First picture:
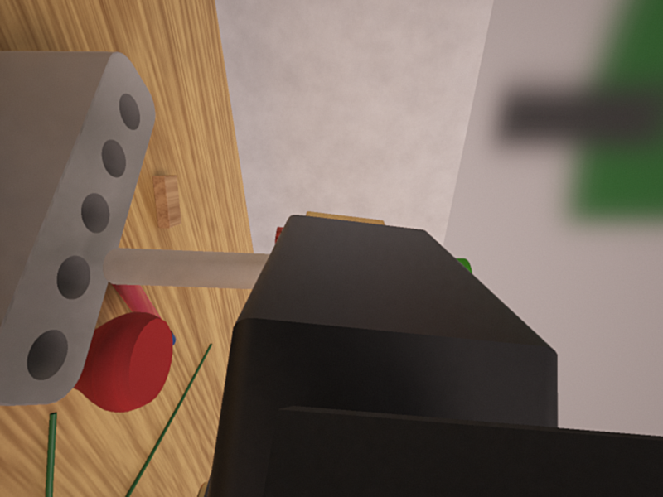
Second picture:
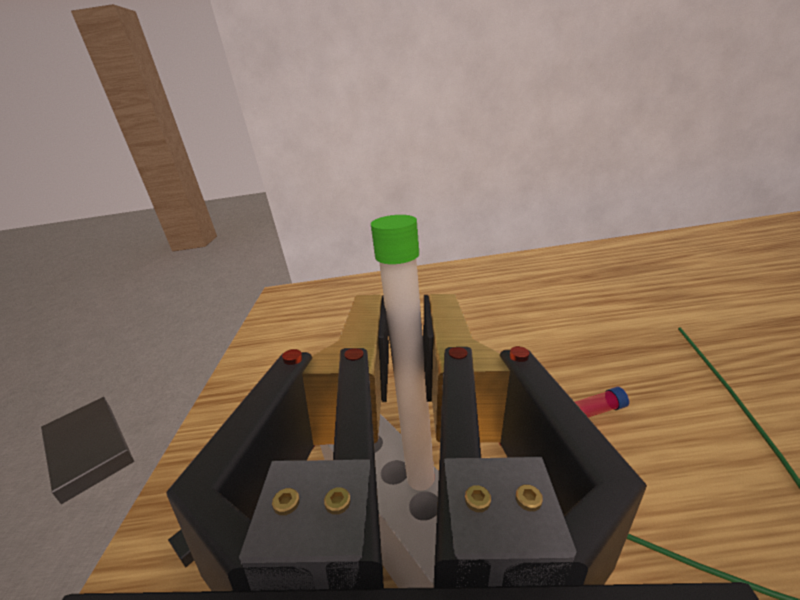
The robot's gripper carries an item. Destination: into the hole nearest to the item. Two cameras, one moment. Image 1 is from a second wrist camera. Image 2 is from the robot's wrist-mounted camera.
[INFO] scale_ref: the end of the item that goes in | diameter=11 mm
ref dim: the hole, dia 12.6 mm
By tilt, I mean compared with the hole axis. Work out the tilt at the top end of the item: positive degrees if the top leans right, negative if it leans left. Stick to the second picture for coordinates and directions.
+2.6°
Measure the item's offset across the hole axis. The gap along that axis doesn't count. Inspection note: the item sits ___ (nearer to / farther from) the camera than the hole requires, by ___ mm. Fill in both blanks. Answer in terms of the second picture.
Farther from, 5.5 mm
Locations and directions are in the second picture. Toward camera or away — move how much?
5.5 mm toward the camera.
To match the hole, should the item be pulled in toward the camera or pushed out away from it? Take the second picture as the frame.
Pulled in
